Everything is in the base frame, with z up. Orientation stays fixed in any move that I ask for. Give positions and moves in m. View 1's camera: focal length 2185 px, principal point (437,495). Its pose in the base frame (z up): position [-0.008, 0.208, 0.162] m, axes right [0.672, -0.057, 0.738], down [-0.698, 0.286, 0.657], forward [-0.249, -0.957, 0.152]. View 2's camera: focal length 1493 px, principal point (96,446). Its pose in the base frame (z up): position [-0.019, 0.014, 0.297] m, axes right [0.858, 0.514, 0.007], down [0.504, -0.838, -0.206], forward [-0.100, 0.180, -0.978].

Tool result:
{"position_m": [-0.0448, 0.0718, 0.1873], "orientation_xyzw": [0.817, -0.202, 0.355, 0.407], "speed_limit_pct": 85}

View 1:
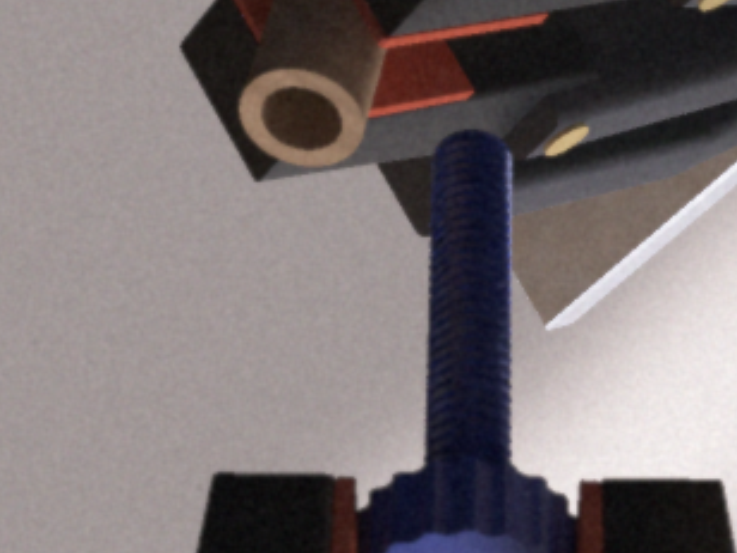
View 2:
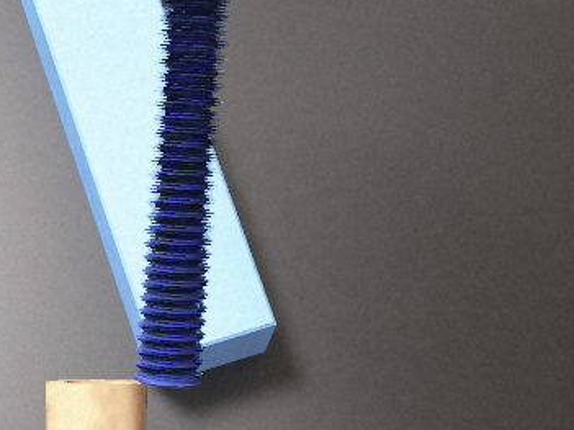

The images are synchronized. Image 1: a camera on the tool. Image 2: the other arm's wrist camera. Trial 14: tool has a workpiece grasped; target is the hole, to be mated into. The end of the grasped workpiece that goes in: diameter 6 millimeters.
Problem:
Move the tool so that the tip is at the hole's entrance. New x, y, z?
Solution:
[-0.0515, 0.0711, 0.1761]

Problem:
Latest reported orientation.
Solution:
[0.817, -0.202, 0.355, 0.407]
